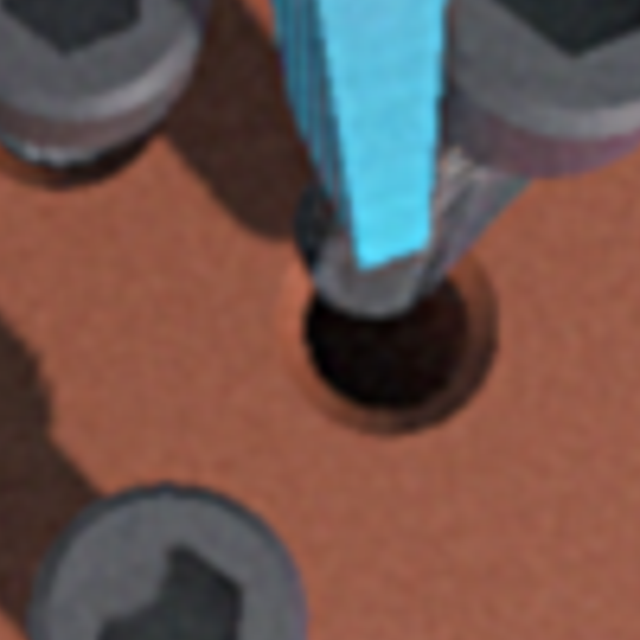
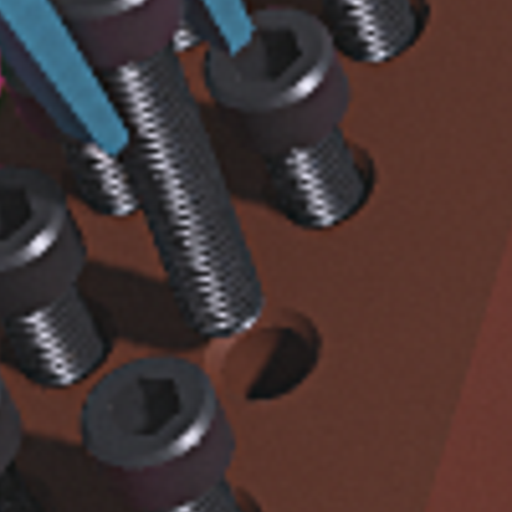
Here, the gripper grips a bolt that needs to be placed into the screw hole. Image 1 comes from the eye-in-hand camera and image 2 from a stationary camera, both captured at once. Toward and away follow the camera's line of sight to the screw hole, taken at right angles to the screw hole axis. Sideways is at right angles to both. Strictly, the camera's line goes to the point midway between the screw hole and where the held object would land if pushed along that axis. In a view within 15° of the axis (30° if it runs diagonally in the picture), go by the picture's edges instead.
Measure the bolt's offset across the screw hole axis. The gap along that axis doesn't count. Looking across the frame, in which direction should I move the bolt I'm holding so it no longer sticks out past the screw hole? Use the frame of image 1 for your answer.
To the right.
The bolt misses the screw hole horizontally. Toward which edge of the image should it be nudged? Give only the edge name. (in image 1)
right
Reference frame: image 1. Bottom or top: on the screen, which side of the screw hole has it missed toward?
top
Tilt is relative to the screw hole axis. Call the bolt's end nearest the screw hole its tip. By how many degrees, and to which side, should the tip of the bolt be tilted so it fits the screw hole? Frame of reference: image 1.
2° to the right
